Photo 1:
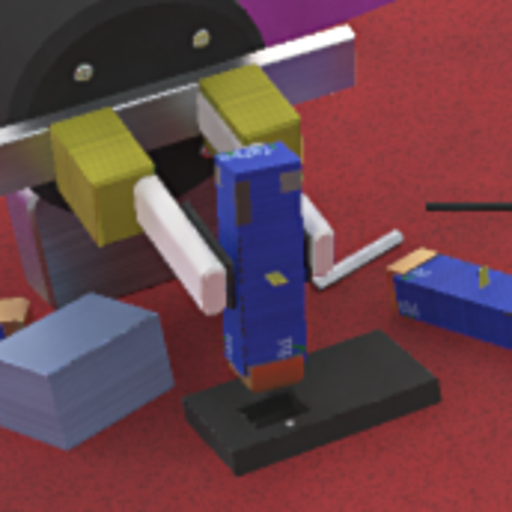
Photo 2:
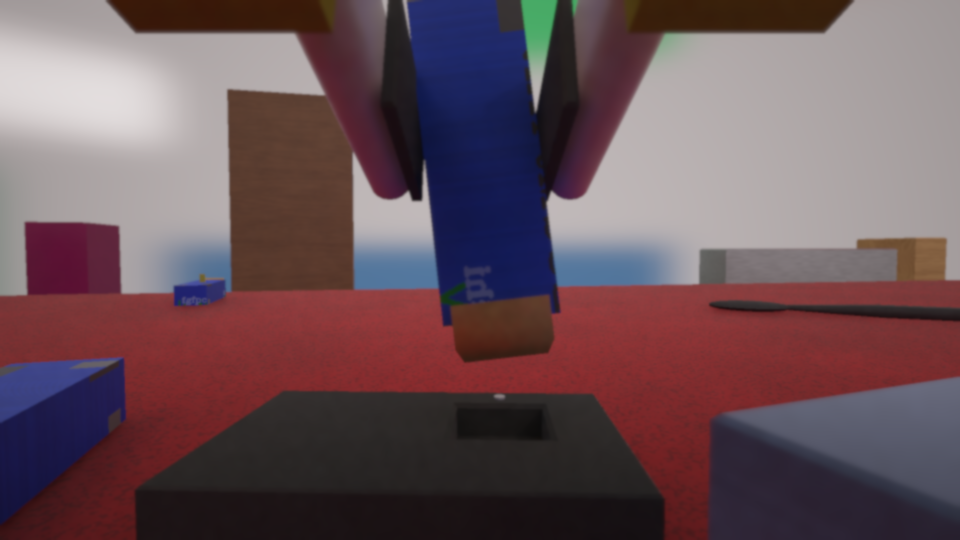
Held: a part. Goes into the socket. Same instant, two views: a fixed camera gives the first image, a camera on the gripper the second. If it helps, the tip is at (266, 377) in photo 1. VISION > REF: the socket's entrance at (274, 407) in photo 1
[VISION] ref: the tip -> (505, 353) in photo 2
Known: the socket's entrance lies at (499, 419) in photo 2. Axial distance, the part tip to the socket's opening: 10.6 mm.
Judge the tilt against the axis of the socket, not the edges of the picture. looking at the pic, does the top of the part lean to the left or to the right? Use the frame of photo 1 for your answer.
right

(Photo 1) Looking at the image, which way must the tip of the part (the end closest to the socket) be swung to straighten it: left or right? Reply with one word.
right

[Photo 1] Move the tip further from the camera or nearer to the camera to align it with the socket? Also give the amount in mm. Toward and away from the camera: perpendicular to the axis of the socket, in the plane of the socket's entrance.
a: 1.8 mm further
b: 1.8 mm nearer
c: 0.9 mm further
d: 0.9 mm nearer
a

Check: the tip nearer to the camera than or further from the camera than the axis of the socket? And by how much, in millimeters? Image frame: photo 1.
Nearer, 1.8 mm

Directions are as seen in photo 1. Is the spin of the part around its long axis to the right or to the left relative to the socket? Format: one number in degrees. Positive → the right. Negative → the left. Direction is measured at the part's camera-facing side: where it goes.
+1

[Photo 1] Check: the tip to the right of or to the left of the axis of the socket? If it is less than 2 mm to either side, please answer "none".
none

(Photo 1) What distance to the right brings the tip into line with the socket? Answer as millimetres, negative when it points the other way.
+0.3

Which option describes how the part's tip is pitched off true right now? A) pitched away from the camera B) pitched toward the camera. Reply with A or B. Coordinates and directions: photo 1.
A
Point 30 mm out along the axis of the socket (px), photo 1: (253, 311)
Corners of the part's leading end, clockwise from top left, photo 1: (234, 372), (278, 361), (298, 382), (254, 393)
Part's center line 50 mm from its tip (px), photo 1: (260, 211)
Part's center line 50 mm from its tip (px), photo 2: (470, 60)
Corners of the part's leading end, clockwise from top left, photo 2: (468, 352), (539, 344), (548, 353), (464, 362)
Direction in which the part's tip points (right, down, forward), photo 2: [0.12, 0.99, -0.06]
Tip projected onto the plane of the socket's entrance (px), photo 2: (504, 416)
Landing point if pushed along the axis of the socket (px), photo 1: (273, 411)

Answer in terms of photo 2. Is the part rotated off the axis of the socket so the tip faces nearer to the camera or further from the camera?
Nearer

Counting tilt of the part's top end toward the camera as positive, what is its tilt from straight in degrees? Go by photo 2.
-5°

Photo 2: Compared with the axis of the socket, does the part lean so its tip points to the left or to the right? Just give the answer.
Right

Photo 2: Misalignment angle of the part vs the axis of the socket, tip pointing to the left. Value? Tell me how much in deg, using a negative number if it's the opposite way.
-7
